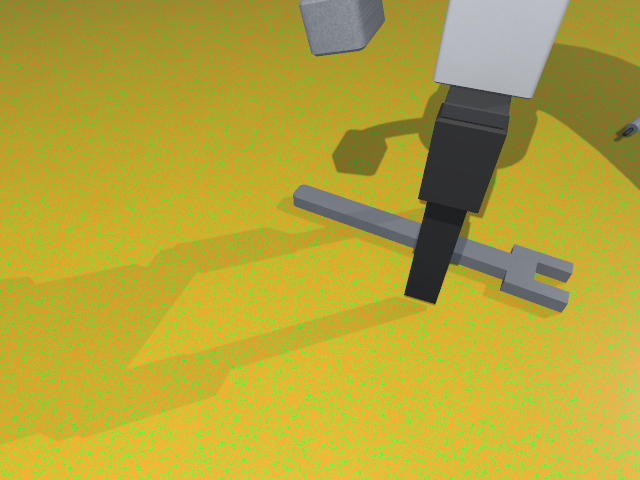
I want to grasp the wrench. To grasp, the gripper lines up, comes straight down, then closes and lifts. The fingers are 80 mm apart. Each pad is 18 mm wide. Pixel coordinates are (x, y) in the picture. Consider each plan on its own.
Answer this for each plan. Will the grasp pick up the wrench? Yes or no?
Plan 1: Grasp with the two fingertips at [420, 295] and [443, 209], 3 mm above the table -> Yes
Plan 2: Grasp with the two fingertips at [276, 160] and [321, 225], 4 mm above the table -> No
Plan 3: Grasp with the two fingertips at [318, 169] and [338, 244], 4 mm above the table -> Yes
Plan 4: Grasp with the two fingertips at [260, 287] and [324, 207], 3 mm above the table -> No
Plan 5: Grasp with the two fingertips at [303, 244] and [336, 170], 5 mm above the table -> Yes
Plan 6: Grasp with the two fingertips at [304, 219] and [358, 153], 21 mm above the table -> No
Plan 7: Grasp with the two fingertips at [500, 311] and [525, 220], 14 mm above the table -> No
